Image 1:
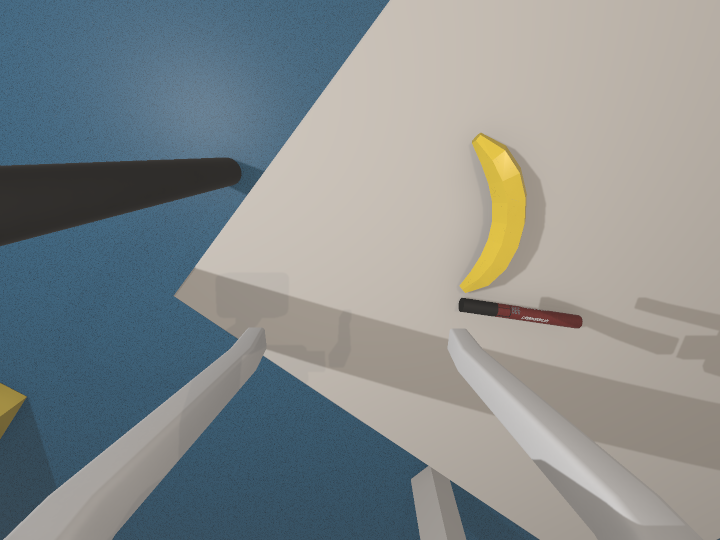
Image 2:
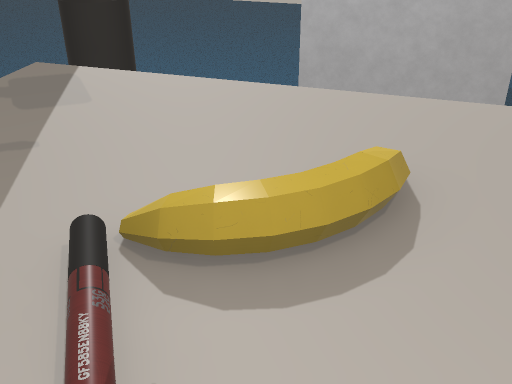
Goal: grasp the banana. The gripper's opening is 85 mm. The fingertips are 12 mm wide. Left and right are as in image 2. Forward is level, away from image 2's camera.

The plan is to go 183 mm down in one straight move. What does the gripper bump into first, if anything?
Nothing
